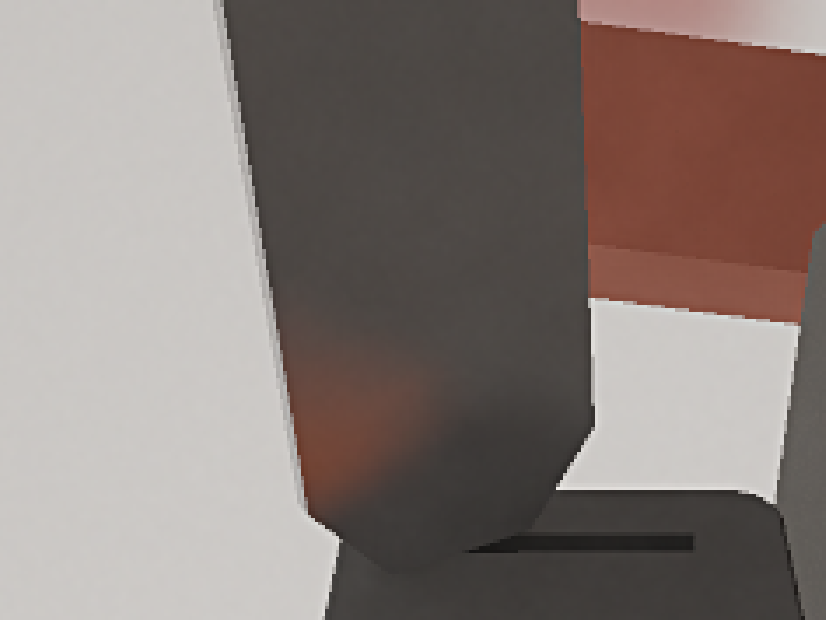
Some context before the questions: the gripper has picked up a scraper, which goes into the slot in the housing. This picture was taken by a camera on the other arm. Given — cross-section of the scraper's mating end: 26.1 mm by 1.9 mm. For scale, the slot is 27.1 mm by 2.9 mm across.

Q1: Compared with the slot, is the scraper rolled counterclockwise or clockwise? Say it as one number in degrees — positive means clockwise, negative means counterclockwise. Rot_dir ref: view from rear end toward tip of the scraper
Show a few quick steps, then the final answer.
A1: Across its tip, its midline runs from (389, 573) to (527, 528)
Matched to the slot, that would run from (382, 553) to (537, 547)
So it's rolled about 29° counterclockwise
So: -29

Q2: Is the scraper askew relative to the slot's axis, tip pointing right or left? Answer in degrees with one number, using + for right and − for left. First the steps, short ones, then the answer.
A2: Tip at (459, 550)
30 mm back along its center line: (423, 192)
If it were straight, that would be at (442, 191)
The difference has a component of 18.3 px left
At about 13.74 px/mm, that's 18.3 / 13.74 = 1.3 mm
Its rear end leans asin(1.3 / 30) = 2° that way, so its tip points right
So: +2

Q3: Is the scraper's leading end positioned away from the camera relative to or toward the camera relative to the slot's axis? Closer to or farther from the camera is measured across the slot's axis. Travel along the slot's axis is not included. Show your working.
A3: Tip at (459, 550), slot at (537, 543)
Gap along the axis ≈ 0.4 mm
Pushed straight in, it lands at (460, 554)
Its miss has a component of 9.0 px toward the camera
Scale that way ≈ 6.07 px/mm
Offset = 9.0 / 6.07 = 1.5 mm
So: toward

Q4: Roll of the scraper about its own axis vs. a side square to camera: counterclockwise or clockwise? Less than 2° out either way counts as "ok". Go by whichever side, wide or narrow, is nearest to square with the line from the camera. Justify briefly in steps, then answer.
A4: Across its tip, its midline runs from (389, 573) to (527, 528)
Square to the camera, that would run from (382, 557) to (536, 543)
So it's rolled about 24° counterclockwise
So: counterclockwise

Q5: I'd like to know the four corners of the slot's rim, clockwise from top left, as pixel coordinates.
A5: (381, 535), (694, 534), (696, 552), (378, 552)

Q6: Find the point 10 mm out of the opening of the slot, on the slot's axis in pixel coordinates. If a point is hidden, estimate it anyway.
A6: (535, 436)
